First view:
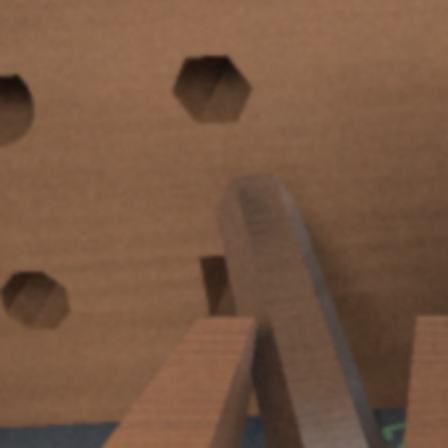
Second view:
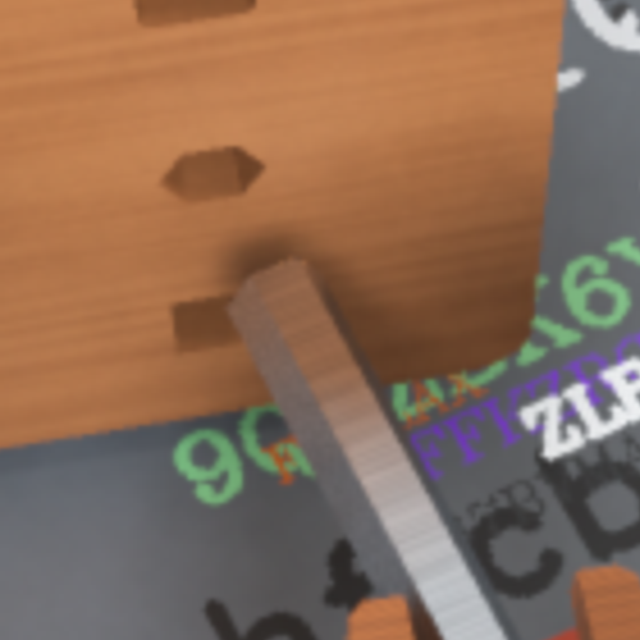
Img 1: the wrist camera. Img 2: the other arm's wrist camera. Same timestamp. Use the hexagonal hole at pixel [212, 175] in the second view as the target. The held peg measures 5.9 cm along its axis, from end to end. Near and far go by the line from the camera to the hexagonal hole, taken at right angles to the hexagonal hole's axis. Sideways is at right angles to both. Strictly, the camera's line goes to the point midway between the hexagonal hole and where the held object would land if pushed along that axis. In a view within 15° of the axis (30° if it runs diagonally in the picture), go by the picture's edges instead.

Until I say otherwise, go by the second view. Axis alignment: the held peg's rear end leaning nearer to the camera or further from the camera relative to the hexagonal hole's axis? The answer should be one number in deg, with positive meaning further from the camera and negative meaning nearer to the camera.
-1

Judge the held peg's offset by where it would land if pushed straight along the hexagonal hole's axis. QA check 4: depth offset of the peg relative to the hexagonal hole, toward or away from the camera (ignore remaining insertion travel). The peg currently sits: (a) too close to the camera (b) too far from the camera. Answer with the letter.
b

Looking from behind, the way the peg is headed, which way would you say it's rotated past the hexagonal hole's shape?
Clockwise.

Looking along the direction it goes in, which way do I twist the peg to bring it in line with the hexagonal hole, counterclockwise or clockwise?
Twist it 3° counterclockwise.

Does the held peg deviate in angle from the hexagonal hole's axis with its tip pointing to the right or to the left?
Left

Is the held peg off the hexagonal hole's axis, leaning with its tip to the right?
No
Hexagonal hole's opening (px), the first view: (211, 90)
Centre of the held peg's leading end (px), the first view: (255, 205)
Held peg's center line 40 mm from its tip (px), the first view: (312, 402)
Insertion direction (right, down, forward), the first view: [0.00, -0.47, 0.88]
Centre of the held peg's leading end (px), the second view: (272, 288)
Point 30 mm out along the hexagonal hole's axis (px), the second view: (276, 522)
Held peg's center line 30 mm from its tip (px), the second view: (437, 594)
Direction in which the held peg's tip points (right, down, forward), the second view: [-0.42, -0.82, 0.39]
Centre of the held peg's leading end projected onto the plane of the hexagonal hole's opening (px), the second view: (263, 240)
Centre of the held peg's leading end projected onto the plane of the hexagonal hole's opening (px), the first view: (261, 187)

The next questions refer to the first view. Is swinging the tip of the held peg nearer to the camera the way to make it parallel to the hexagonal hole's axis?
Yes

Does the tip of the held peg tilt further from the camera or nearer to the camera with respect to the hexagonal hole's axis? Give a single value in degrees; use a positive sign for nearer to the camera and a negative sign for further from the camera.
-9
